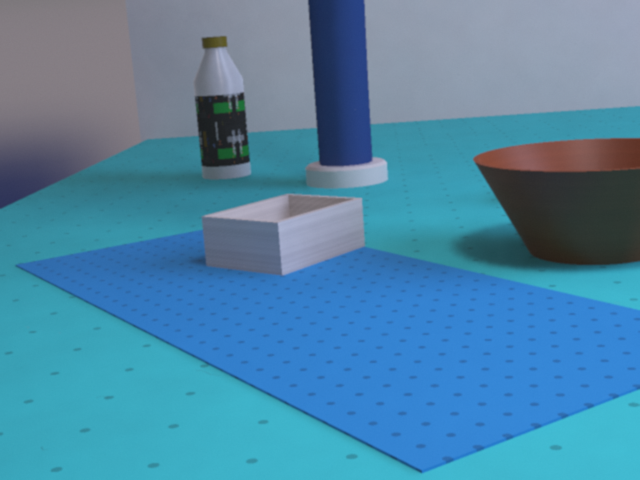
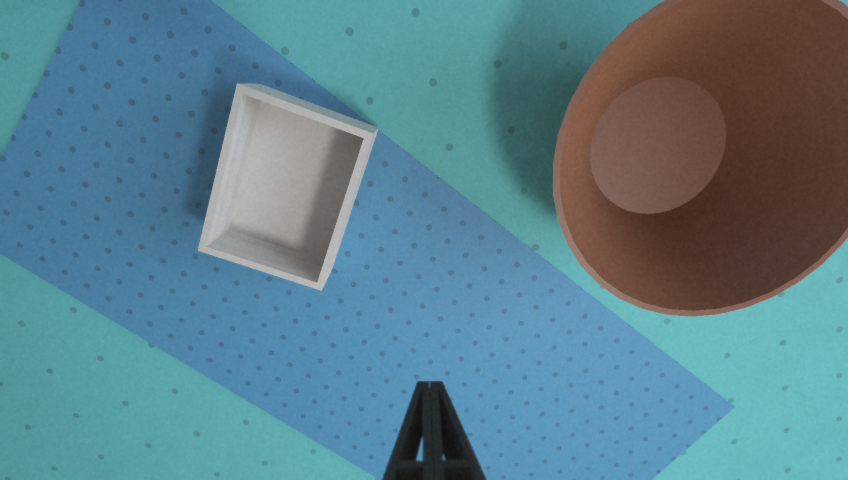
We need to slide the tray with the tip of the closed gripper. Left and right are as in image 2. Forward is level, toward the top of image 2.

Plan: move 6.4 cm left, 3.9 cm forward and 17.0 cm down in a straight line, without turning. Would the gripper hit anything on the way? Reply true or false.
false
